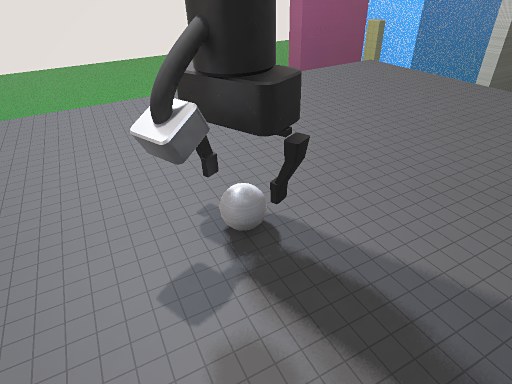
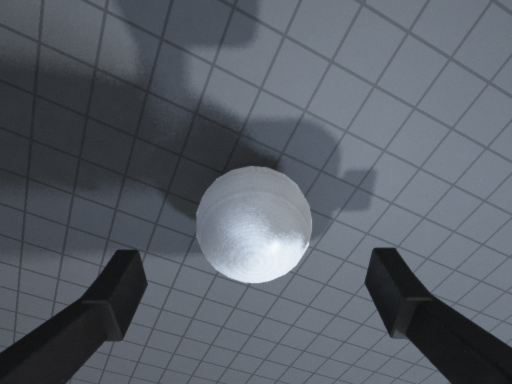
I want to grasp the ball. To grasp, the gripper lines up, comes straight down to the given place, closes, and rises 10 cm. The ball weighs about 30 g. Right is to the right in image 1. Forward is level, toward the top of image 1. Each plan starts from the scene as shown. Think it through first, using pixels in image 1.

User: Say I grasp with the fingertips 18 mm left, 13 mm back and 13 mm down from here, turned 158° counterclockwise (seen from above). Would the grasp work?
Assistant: Open fingertips: (206, 187) and (242, 226)
Their height above the table: 33 mm
Way in: clear.
The fingers overlap it by 8 mm from their tips.
They meet a corner or a slope.
That's too steep for friction to hold.
Answer: No

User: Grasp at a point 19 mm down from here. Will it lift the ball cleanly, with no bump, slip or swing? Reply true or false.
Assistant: Open fingertips: (215, 190) and (275, 215)
Their height above the table: 27 mm
Way in: clear.
The fingers overlap it by 19 mm from their tips.
Width at the pads: 44 mm
Once gripped, the pads press on it about 10° from head-on.
Weight: about 30 g
Center of mass: (243, 206), 2 mm horizontally from the middle of where it's gripped
The pads can hold that.
Answer: true

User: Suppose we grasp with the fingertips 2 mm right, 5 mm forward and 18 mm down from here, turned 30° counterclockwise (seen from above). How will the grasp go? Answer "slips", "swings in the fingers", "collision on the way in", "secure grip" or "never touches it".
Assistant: Open fingertips: (209, 196) and (283, 199)
Their height above the table: 28 mm
Way in: clear.
The fingers overlap it by 18 mm from their tips.
Width at the pads: 43 mm
Once gripped, the pads press on it about 10° from head-on.
Weight: about 30 g
Center of mass: (243, 206), 7 mm horizontally from the middle of where it's gripped
The pads can hold that.
Answer: secure grip
